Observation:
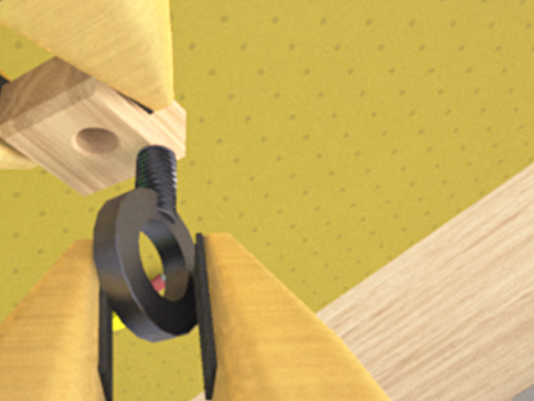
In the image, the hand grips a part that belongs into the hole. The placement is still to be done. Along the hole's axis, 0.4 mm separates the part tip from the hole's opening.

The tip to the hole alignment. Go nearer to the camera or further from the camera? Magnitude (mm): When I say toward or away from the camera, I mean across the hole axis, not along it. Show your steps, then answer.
Tip at (156, 157), hole at (96, 143)
Gap along the axis ≈ 0.4 mm
Pushed straight in, it lands at (156, 155)
Its miss has a component of 6.9 px further from the camera
Scale that way ≈ 2.56 px/mm
Offset = 6.9 / 2.56 = 2.7 mm
So: 2.7 mm nearer
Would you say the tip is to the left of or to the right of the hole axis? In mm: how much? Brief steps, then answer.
Tip at (156, 157), hole at (96, 143)
Gap along the axis ≈ 0.4 mm
Pushed straight in, it lands at (156, 155)
Its miss has a component of 60.6 px to the right
Scale that way ≈ 4.19 px/mm
Offset = 60.6 / 4.19 = 14.5 mm
So: 14.5 mm right
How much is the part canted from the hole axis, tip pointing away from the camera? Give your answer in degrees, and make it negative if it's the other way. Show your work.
If it were straight, the part would be seen about 53° from end-on
It's seen about 49° from end-on
Its back end leans 53 - 49 = 4° nearer to the camera, so its tip points further from the camera
So: 4
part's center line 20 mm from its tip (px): (153, 225)
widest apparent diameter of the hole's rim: 44 px
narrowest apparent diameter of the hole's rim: 27 px
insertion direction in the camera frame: [0.06, -0.83, 0.55]
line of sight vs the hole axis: 52°
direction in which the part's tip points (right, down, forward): [0.05, -0.79, 0.61]
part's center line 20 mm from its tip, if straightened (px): (152, 229)
